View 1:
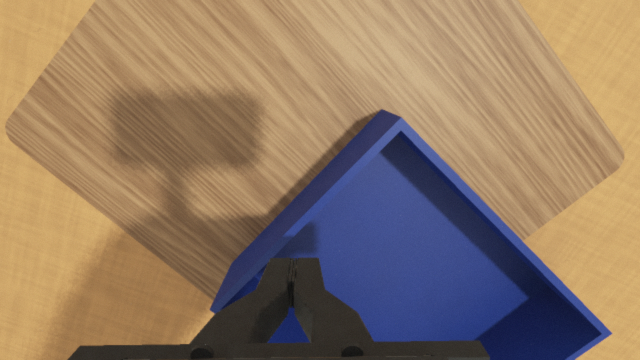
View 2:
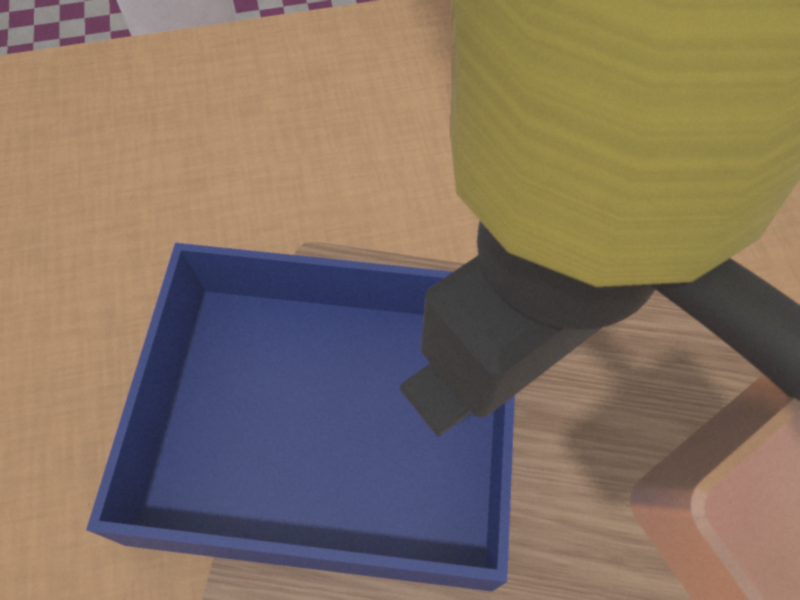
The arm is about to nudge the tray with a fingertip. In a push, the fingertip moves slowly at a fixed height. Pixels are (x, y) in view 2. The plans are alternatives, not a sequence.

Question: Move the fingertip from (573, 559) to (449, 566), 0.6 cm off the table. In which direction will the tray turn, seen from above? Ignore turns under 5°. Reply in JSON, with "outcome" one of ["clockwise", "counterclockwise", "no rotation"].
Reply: {"outcome": "clockwise"}

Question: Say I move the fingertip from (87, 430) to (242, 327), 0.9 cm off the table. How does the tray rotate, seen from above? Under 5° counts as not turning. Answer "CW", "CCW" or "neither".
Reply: CW

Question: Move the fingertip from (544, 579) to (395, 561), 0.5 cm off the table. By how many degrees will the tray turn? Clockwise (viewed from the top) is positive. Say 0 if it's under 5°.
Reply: 21
